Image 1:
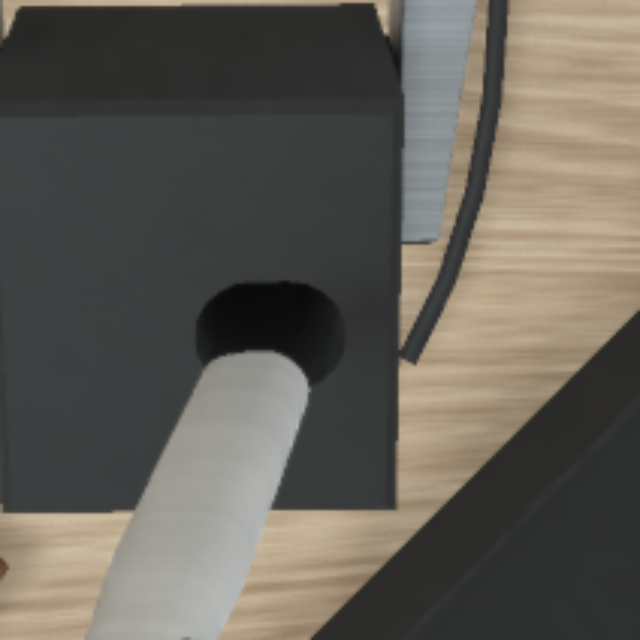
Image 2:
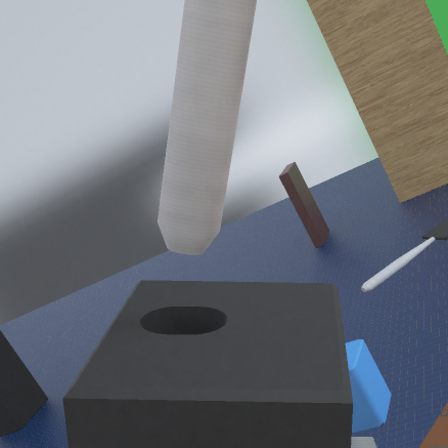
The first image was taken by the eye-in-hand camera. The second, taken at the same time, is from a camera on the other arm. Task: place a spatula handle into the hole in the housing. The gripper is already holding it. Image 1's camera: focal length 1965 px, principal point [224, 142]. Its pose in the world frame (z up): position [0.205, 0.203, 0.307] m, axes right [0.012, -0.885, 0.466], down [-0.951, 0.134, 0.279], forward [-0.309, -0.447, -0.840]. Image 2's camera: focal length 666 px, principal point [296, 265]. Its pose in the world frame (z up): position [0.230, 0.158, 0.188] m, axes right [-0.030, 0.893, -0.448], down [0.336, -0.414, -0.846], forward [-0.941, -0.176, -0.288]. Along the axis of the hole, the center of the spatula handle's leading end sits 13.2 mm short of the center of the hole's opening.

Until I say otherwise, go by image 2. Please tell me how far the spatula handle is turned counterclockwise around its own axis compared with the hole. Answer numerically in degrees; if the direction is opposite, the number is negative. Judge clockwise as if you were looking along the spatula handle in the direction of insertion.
4
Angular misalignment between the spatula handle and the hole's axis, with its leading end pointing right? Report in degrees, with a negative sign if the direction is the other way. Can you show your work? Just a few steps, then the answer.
Leading end at [185, 249]
30 mm back along its center line: [213, 54]
If it were straight, that would be at [176, 49]
The difference has a component of 35.8 px right
At about 7.12 px/mm, that's 35.8 / 7.12 = 5.0 mm
Its rear end leans asin(5.0 / 30) = 10° that way, so its leading end points left
Answer: -10
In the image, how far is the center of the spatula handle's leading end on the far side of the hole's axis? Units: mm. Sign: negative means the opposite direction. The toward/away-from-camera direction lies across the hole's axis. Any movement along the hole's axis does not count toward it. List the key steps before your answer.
Image 2: leading end at [185, 249], hole at [184, 319]
Image 1: leading end at [260, 372], hole at [270, 336]
Let g be the gap along the axis, d the offset away from image 2's camera, and s the offset to the right in image 2
s ≈ 0.7 mm
In image 2 it looks 11.0 mm out along the axis: 0.91 g + 0.41 d = 11.0
In image 1 it looks 3.1 mm out along the axis: 0.4 g + 0.91 d + 0.11 s = 3.1
Solving: g = 13.2 mm, d = -2.5 mm
Answer: -2.5
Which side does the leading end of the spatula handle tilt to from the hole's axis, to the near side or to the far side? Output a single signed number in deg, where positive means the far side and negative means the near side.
4
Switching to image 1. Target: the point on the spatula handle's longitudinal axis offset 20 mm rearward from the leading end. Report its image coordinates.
[221, 466]
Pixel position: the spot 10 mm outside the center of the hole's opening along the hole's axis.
[273, 381]
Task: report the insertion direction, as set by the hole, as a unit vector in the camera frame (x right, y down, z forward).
[0.00, -0.31, 0.95]
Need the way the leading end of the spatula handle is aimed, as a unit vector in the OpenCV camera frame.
[0.17, -0.26, 0.95]
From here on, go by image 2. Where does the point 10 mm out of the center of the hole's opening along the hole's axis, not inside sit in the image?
[181, 263]
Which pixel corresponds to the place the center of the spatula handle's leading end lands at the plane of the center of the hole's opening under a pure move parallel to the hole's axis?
[188, 325]
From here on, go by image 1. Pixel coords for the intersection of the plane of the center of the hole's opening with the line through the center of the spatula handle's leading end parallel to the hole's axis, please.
[257, 314]
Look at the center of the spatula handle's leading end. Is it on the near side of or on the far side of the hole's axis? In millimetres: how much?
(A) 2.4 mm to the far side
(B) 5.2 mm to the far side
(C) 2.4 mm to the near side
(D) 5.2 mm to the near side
C
